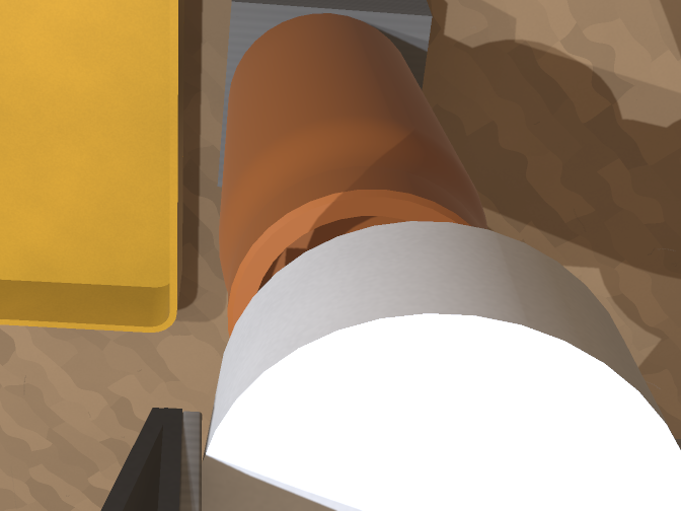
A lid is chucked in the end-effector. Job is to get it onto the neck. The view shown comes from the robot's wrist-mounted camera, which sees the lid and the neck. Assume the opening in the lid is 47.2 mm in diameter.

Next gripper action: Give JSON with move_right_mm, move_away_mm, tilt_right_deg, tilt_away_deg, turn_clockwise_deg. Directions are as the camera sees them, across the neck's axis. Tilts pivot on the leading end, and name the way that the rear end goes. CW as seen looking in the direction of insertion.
{"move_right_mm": -4.4, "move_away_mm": 8.5, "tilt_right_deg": 4, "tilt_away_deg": 1, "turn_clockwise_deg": 0}
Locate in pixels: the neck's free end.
(368, 322)
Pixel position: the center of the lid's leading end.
(421, 408)
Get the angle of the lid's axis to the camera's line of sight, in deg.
33°
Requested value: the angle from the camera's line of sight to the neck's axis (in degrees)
30°
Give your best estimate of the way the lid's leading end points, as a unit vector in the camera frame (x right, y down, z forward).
[0.14, -0.30, 0.94]
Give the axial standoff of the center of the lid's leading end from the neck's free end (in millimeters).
38.6 mm
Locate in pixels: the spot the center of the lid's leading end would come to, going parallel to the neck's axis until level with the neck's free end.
(384, 271)
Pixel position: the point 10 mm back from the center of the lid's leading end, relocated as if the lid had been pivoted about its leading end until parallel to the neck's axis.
(434, 457)
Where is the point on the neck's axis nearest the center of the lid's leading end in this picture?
(400, 470)
